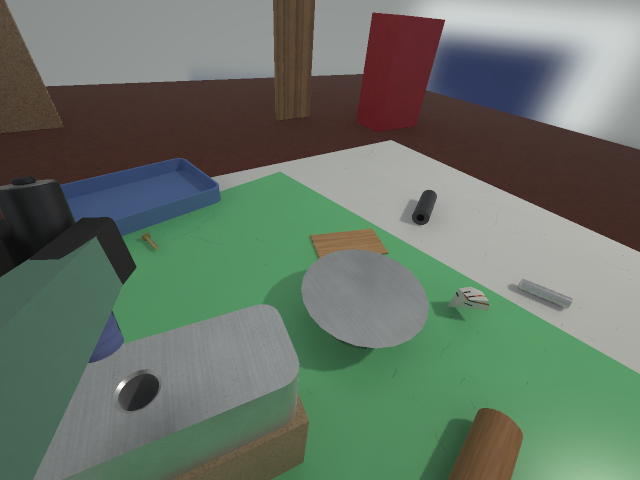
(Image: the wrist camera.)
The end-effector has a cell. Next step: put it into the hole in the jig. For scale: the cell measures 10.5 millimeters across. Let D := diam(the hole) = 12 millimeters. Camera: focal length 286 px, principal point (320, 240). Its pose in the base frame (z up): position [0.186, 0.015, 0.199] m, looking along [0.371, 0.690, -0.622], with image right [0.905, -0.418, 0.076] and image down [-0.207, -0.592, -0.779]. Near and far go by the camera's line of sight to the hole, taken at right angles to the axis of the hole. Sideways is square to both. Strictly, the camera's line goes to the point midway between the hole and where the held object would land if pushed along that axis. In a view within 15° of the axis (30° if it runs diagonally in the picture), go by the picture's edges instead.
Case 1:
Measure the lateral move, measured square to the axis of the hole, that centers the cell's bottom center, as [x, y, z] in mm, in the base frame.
[0.6, 1.6, 0.0]
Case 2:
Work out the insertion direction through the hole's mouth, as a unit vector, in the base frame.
[0.00, 0.00, -1.00]
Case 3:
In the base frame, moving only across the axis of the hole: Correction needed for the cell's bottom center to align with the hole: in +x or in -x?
+x
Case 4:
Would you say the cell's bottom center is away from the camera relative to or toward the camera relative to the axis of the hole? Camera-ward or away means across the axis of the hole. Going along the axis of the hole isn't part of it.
toward
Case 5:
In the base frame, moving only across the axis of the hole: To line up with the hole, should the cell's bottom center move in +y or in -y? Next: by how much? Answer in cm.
0.2 cm +y
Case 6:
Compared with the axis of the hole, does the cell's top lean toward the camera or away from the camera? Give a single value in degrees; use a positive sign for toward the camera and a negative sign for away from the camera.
-17
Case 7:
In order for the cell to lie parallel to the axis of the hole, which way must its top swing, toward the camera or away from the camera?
toward
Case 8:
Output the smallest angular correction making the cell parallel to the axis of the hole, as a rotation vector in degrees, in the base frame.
[18, 1, 0]
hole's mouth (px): (138, 390)
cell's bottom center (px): (101, 349)
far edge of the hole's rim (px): (129, 378)
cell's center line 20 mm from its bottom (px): (71, 284)
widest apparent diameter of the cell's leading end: 50 px
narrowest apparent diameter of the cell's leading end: 20 px
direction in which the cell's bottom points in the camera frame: [0.07, 0.92, 0.38]
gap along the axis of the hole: 2.8 cm
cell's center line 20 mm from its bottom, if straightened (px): (65, 300)
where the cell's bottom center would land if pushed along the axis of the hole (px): (135, 395)
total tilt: 18 degrees
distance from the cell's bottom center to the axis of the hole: 0.2 cm
